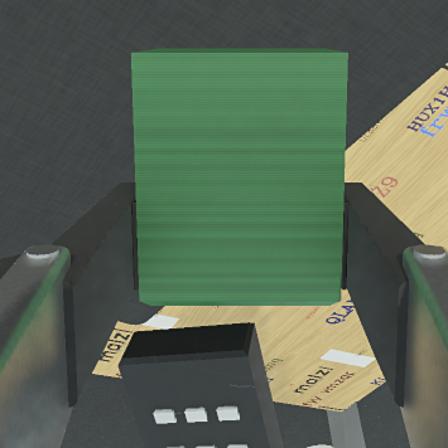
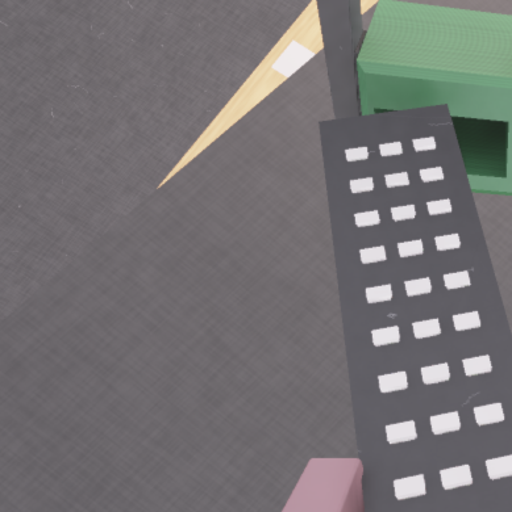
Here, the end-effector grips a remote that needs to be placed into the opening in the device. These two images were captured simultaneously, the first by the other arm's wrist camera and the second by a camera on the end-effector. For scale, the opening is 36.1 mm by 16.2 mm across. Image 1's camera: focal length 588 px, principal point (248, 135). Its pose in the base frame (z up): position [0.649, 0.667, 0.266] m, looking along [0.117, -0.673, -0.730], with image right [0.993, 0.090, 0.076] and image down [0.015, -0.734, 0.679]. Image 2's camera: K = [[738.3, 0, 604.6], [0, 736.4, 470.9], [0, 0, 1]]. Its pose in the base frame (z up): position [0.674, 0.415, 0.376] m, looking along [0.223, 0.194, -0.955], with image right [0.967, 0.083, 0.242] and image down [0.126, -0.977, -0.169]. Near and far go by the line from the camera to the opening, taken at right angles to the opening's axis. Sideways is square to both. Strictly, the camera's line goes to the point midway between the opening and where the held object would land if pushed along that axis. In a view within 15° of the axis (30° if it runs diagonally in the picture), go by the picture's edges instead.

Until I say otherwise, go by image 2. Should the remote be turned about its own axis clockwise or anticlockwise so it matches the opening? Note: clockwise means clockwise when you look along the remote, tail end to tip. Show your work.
Across its tip, its midline runs from (330, 140) to (446, 123)
Matched to the opening, that would run from (328, 132) to (447, 132)
So it's rolled about 9° anticlockwise
=> clockwise

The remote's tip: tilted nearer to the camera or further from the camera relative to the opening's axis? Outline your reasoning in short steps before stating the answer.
Tip at (388, 132)
50 mm back along its center line: (414, 261)
If it were straight, that would be at (364, 230)
The difference has a component of 21.9 px further from the camera
At about 4.0 px/mm, that's 21.9 / 4.0 = 5.5 mm
Its tail end leans asin(5.5 / 50) = 6° that way, so its tip points nearer to the camera
=> nearer

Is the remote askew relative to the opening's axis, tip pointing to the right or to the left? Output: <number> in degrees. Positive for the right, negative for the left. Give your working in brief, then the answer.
Tip at (388, 132)
50 mm back along its center line: (414, 261)
If it were straight, that would be at (364, 230)
The difference has a component of 54.5 px to the right
At about 4.84 px/mm, that's 54.5 / 4.84 = 11.3 mm
Its tail end leans asin(11.3 / 50) = 13° that way, so its tip points to the left
=> -13

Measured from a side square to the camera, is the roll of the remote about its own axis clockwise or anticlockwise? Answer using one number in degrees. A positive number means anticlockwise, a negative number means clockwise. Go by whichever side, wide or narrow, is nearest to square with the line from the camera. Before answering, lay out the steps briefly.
Across its tip, its midline runs from (330, 140) to (446, 123)
Square to the camera, that would run from (329, 138) to (446, 126)
So it's rolled about 3° anticlockwise
=> 3

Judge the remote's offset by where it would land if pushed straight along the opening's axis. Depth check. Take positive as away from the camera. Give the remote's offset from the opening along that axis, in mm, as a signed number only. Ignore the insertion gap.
-4.8

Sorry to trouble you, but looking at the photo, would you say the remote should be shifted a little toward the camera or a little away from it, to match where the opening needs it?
away
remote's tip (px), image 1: (186, 340)
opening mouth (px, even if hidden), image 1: (239, 275)
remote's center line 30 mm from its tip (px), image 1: (213, 434)
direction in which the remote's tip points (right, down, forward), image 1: [-0.20, -0.93, -0.32]
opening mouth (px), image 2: (442, 144)
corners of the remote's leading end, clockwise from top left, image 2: (324, 122), (443, 105), (449, 141), (335, 157)
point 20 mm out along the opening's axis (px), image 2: (438, 177)
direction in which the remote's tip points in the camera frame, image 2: [-0.27, -0.82, 0.51]
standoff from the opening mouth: 13.4 mm
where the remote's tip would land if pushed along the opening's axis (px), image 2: (393, 111)
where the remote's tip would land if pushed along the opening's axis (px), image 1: (185, 288)
